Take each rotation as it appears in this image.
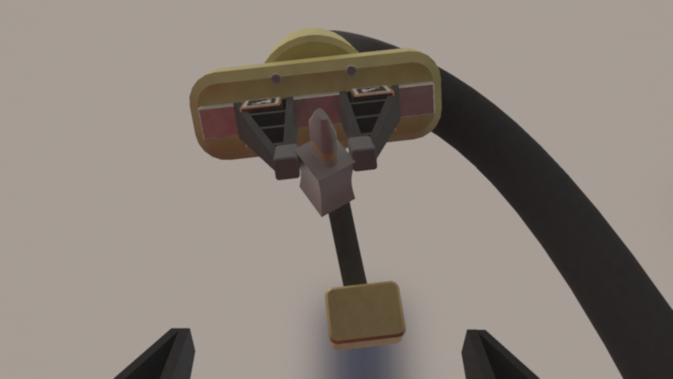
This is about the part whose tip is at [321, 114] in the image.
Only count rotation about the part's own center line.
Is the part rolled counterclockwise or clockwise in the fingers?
counterclockwise
